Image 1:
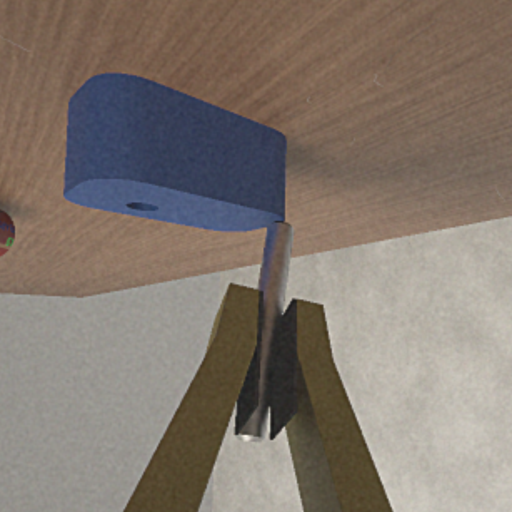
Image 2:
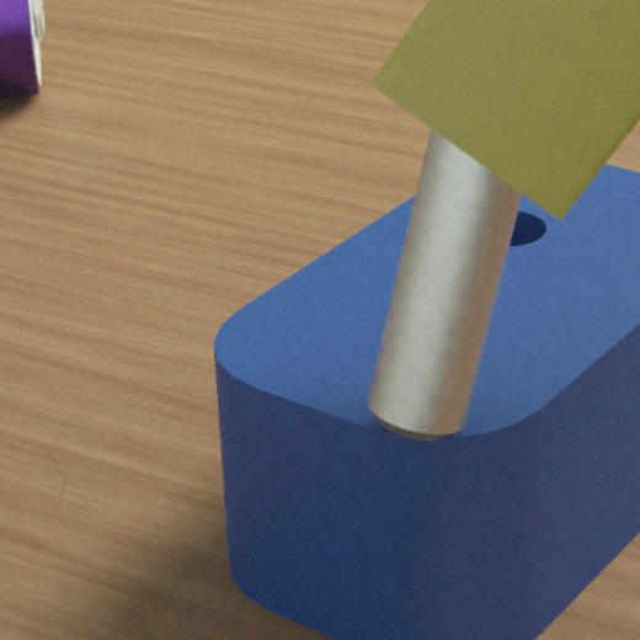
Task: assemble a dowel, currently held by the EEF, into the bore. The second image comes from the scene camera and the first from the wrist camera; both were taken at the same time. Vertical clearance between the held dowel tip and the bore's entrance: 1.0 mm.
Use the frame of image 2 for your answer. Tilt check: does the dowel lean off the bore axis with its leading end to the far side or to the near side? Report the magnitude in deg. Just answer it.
Near side, 9°
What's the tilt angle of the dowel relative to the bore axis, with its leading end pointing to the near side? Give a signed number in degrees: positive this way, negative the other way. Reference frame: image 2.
9
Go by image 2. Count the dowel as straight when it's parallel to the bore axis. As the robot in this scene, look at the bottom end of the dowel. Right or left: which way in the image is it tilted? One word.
left
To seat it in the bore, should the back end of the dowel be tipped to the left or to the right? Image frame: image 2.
left
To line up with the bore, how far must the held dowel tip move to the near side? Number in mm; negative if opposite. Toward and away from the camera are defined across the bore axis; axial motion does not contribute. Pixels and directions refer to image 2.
-39.5
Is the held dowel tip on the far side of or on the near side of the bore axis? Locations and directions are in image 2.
Near side
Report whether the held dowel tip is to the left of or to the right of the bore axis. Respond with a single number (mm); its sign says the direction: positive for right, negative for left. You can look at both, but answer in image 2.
-8.6
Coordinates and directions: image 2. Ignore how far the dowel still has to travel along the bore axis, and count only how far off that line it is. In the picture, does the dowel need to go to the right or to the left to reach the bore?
It needs to go to the right.
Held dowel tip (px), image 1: [281, 225]
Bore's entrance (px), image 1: [142, 206]
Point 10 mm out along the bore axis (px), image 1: [141, 243]
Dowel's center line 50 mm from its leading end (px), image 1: [256, 390]
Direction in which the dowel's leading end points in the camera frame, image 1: [0.13, -0.94, 0.31]
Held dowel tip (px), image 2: [412, 424]
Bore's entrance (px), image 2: [504, 228]
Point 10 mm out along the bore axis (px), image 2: [504, 138]
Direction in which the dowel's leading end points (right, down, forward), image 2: [-0.21, 0.94, 0.28]
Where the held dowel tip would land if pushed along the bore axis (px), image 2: [413, 434]
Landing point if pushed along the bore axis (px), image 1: [281, 222]
